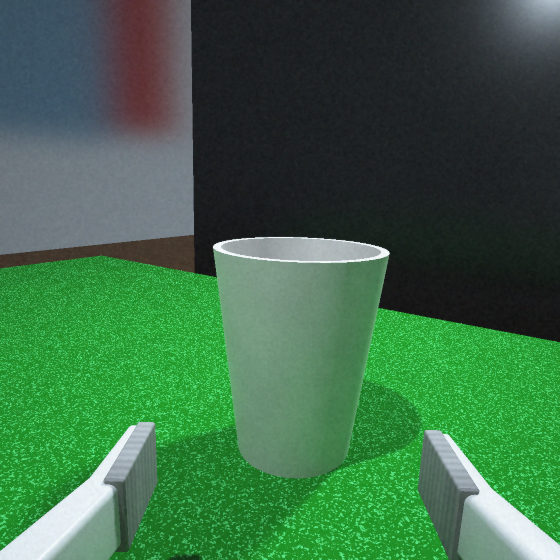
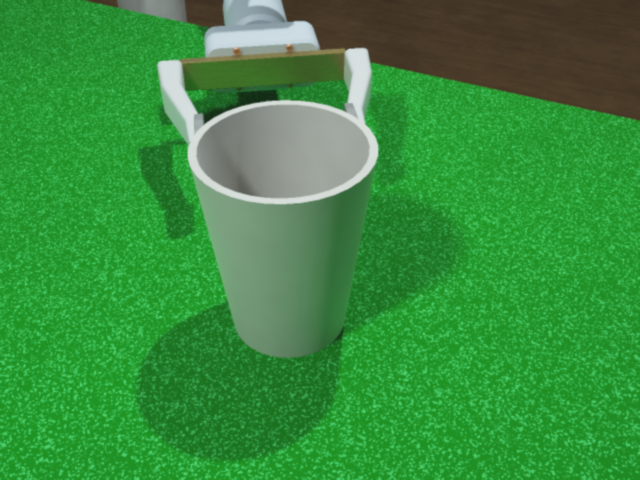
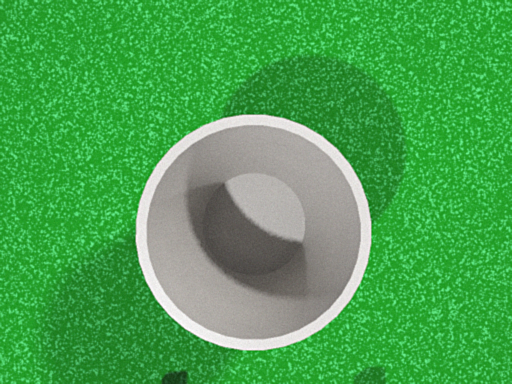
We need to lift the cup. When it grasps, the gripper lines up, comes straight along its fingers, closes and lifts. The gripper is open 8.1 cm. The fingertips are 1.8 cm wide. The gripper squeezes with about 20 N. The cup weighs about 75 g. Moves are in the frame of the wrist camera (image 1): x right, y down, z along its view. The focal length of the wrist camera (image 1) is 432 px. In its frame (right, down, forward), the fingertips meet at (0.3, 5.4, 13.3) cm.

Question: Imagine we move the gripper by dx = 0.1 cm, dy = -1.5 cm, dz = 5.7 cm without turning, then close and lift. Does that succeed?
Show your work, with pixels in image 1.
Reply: Open fingertips: (197, 365) and (381, 371)
Their height above the table: 5.1 cm
Way in: clear.
The fingers overlap it by 1.2 cm from their tips.
They meet a corner or a slope.
That's too steep for friction to hold.
Answer: No
